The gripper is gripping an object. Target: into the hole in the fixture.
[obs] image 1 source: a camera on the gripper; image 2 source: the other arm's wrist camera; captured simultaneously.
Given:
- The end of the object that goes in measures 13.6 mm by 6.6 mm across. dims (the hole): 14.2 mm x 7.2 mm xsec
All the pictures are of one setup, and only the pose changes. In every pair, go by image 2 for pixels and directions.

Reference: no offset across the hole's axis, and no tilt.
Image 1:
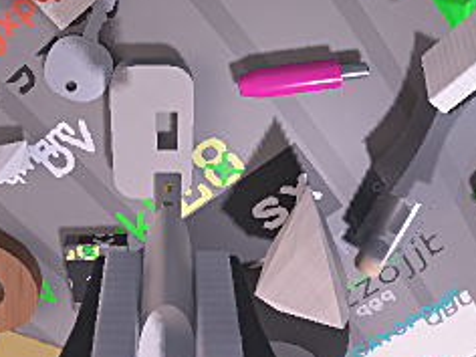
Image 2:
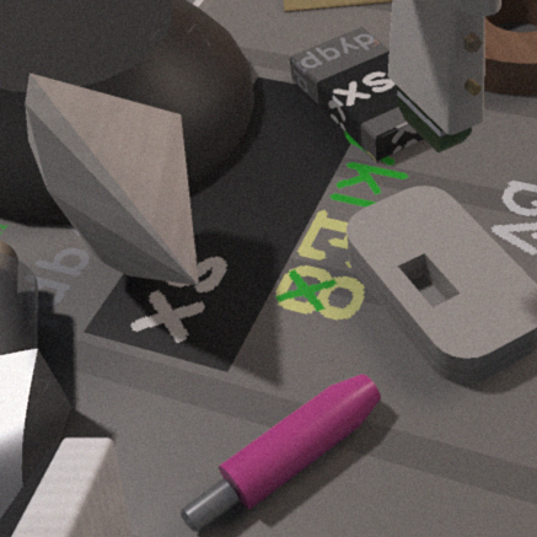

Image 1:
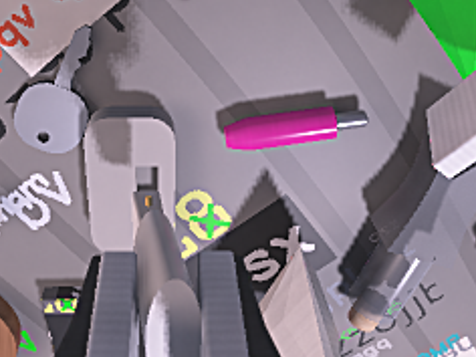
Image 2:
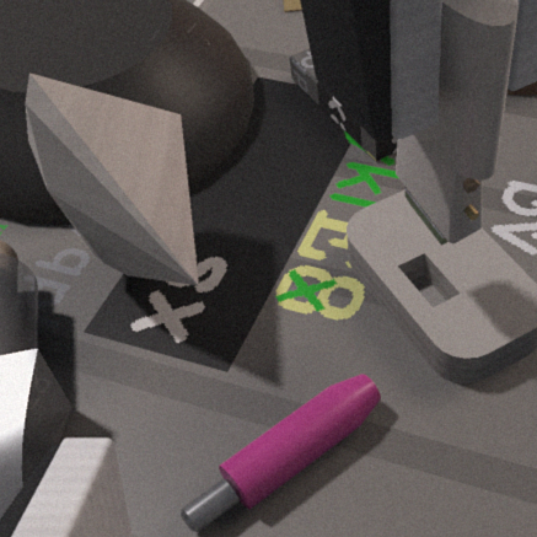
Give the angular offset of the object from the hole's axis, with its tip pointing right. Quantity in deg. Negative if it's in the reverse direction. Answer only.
0
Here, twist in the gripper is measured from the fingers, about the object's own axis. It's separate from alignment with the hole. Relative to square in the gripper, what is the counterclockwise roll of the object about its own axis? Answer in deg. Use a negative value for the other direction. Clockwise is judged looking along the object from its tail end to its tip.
+1
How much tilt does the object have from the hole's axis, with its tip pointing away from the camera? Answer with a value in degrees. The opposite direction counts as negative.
+12
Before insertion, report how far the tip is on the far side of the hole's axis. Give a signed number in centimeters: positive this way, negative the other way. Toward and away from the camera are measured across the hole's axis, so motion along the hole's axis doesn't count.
-0.15
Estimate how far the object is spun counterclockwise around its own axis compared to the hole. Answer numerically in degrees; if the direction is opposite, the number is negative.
0
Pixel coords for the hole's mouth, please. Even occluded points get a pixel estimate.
(428, 279)
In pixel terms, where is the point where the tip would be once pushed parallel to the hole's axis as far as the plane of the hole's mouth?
(434, 284)

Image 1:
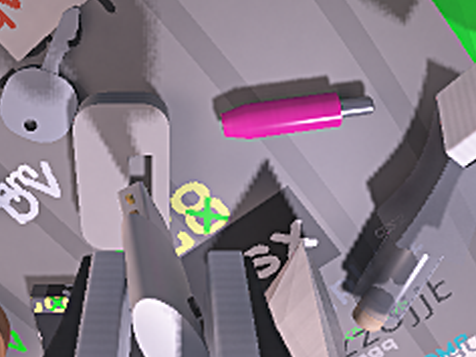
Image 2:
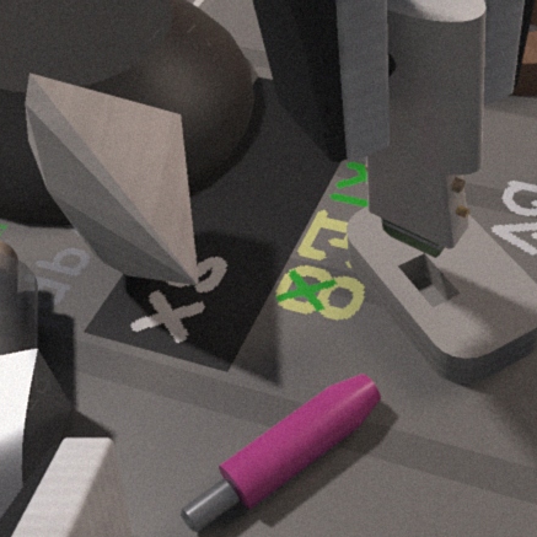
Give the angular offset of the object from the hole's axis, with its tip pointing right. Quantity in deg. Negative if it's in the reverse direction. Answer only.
+3
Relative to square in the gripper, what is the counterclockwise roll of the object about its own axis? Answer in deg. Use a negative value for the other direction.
+26
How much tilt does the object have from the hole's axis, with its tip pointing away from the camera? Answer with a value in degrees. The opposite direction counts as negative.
+9
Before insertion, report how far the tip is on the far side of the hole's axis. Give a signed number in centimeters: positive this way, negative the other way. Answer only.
+0.10
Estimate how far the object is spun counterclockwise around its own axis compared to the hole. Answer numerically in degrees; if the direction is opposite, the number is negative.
+25
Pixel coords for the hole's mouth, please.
(428, 279)
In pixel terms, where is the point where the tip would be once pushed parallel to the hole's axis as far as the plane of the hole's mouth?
(418, 276)
